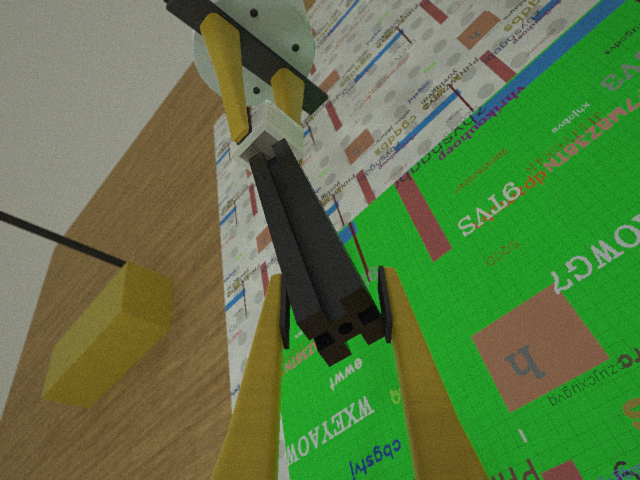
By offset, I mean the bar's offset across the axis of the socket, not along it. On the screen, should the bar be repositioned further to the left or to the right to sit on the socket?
It should be repositioned further to the left.
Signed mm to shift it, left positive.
4.9 mm
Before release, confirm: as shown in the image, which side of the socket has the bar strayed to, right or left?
Right
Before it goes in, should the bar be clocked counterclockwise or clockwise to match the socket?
counterclockwise
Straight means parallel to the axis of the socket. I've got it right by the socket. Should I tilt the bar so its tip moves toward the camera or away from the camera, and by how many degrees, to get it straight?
Tip toward the camera, 14°
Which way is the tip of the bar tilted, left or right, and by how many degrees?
Left, 10 degrees
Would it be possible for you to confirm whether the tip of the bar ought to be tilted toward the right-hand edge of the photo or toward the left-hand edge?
It ought to be tilted toward the right-hand edge.
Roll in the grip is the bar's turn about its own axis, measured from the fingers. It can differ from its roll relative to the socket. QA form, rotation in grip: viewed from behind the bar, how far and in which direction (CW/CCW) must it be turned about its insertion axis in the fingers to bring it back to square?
23° CW
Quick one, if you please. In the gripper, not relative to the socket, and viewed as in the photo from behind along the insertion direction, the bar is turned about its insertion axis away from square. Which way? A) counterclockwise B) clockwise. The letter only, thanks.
A
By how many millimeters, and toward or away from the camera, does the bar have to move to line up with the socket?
1.6 mm away from the camera.
